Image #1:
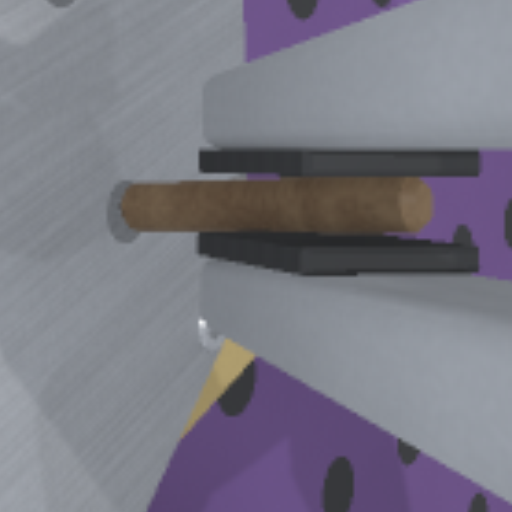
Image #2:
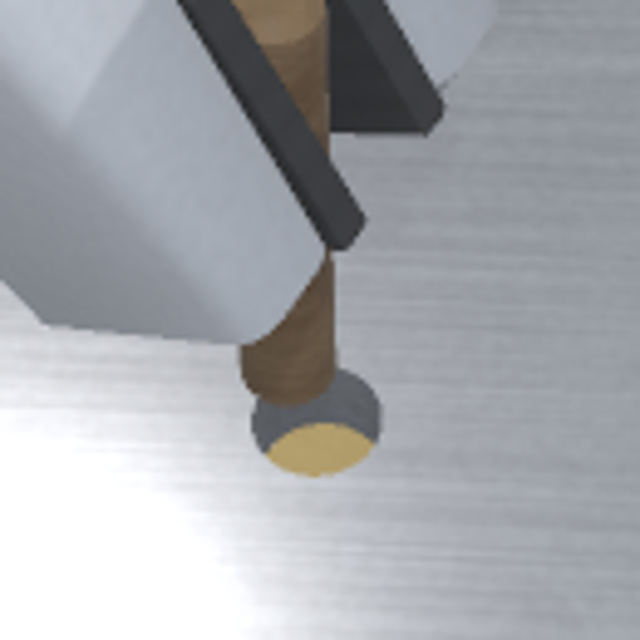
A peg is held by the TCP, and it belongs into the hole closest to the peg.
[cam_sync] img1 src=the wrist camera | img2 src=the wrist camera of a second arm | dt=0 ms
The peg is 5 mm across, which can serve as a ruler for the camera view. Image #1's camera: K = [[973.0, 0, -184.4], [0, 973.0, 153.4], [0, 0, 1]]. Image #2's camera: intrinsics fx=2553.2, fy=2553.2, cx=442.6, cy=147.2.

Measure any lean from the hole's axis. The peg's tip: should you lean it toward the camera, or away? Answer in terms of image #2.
away
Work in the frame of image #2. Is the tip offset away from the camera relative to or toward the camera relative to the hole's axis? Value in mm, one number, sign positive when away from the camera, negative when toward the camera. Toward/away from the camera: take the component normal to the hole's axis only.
+1.7
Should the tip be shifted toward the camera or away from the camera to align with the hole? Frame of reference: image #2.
toward
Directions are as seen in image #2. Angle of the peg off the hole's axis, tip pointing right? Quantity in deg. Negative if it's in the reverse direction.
-2
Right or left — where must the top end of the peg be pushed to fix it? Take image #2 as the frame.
It must be pushed to the left.
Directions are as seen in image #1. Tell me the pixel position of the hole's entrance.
(126,211)
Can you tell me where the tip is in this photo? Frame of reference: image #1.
(130,207)
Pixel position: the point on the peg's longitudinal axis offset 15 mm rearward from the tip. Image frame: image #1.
(270,205)
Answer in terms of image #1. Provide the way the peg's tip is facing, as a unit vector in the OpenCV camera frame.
[-0.60, 0.05, 0.80]
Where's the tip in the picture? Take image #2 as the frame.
(288,376)
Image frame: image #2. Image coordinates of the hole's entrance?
(317,420)
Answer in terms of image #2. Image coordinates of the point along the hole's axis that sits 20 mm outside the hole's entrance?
(294,183)
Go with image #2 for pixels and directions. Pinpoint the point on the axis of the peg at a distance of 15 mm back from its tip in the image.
(279,185)
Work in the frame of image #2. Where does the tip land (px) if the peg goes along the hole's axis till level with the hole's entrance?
(291,395)
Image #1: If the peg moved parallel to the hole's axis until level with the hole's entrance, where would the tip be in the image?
(115,206)
